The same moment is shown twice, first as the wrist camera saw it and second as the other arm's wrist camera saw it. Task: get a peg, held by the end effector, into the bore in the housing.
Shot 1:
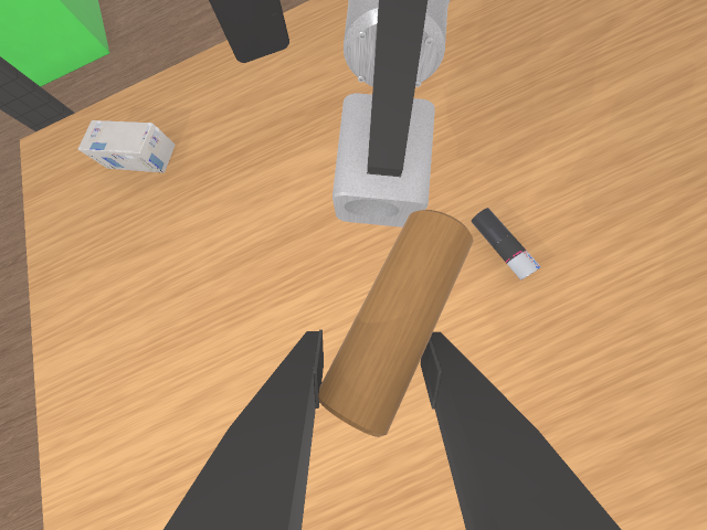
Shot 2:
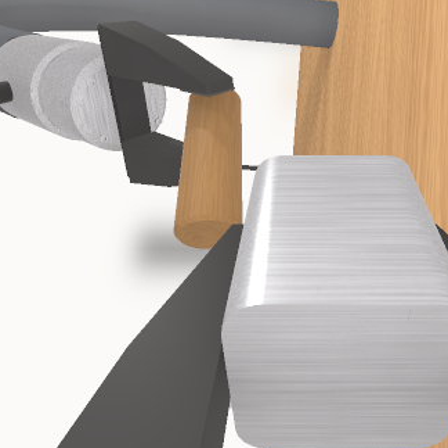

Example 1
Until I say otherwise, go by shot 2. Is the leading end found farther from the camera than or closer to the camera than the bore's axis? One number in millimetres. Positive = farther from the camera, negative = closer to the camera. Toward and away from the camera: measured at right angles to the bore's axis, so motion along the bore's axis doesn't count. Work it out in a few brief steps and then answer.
Shot 2: leading end at x=208, y=235, bore at x=314, y=209
Shot 1: leading end at x=440, y=228, bore at x=371, y=209
Let g be the gap along the axis, d the offset away from shot 2's camera, and s the offset to the right in shot 2
s ≈ -37.1 mm
In shot 2 it looks -9.2 mm out along the axis: 0.61 g - 0.77 d - 0.18 s = -9.2
In shot 1 it looks 5.0 mm out along the axis: 0.95 g - 0.05 d + 0.32 s = 5.0
Solving: g = 19.7 mm, d = 36.2 mm
Final answer: 36.2
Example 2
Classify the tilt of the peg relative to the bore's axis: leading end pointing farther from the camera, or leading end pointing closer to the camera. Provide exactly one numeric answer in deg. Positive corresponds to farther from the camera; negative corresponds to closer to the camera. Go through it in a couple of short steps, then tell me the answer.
Leading end at x=208, y=235
50 mm back along its center line: x=213, y=144
If it were straight, that would be at x=229, y=171
The difference has a component of 28.9 px closer to the camera
At about 1.67 px/mm, that's 28.9 / 1.67 = 17.3 mm
Its rear end leans asin(17.3 / 50) = 20° that way, so its leading end points farther from the camera
Final answer: 20
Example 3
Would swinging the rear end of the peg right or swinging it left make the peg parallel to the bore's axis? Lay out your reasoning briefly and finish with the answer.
Leading end at x=208, y=235
50 mm back along its center line: x=213, y=144
If it were straight, that would be at x=229, y=171
The difference has a component of 18.0 px left
At about 1.97 px/mm, that's 18.0 / 1.97 = 9.1 mm
Its rear end leans asin(9.1 / 50) = 10° that way, so its leading end points right
Final answer: right
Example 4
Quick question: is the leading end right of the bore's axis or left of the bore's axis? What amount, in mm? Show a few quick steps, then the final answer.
Leading end at x=208, y=235, bore at x=314, y=209
Gap along the axis ≈ 19.7 mm
Pushed straight in, it lands at x=196, y=271
Its miss has a component of 105.2 px left
Scale that way ≈ 2.84 px/mm
Offset = 105.2 / 2.84 = 37.0 mm
Final answer: 37.0 mm left
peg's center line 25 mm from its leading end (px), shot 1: x=415, y=280
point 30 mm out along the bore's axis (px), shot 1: x=366, y=261
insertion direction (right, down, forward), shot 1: [0.10, -0.98, 0.14]
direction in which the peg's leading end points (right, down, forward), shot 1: [0.47, -0.85, 0.24]
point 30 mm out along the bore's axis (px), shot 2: x=312, y=164
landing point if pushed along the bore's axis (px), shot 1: x=443, y=183
